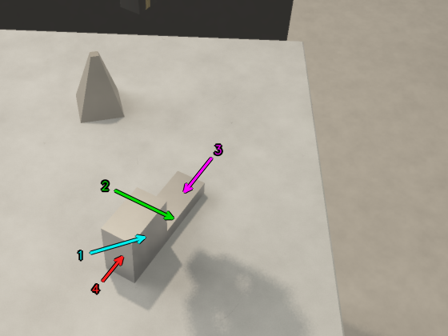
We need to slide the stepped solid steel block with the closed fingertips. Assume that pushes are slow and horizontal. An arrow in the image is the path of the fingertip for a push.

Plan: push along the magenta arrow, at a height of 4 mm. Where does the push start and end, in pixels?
From (211, 158) to (184, 191)

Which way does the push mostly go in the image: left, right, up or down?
down

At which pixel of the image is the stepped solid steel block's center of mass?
(145, 226)

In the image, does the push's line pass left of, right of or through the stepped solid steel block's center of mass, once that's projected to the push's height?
Through it

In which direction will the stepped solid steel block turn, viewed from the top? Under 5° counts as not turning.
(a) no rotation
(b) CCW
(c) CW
a
